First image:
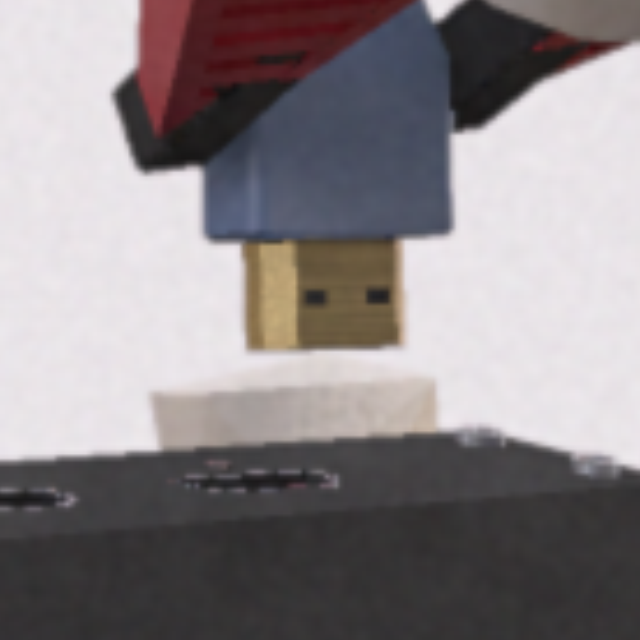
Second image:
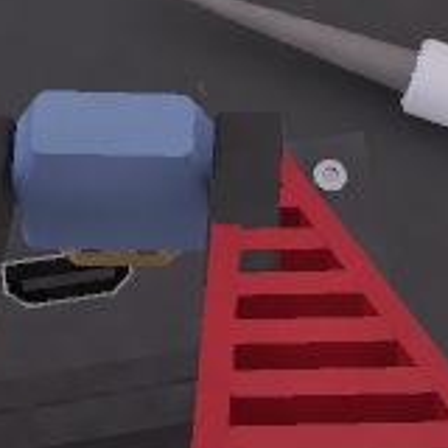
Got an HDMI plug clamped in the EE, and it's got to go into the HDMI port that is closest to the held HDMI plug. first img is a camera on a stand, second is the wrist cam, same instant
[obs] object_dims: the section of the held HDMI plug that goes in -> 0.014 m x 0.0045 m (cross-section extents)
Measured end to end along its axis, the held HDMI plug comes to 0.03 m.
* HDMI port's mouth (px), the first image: (263, 481)
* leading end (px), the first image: (332, 350)
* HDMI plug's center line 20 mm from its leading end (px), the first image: (325, 104)
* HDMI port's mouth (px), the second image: (68, 277)
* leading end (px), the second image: (121, 248)
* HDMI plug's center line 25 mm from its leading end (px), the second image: (115, 146)
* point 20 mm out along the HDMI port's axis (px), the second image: (61, 237)
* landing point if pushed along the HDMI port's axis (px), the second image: (121, 269)
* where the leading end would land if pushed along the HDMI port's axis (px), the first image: (320, 477)
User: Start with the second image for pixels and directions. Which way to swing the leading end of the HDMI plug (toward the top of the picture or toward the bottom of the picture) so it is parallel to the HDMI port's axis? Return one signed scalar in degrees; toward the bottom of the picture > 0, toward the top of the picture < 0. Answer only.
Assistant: -11
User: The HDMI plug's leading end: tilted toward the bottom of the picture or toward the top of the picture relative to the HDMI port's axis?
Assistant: down
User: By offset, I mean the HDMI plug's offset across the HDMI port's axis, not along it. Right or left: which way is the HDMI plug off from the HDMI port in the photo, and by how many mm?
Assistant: Right, 6.3 mm
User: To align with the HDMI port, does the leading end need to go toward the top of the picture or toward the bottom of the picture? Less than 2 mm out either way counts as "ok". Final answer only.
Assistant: ok
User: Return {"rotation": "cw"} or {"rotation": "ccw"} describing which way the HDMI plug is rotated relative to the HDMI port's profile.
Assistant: {"rotation": "cw"}
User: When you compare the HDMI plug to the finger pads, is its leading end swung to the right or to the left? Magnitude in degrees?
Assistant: left, 6 deg
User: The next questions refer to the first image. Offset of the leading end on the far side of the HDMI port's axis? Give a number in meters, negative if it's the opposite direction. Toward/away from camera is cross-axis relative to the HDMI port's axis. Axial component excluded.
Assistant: 0.0046
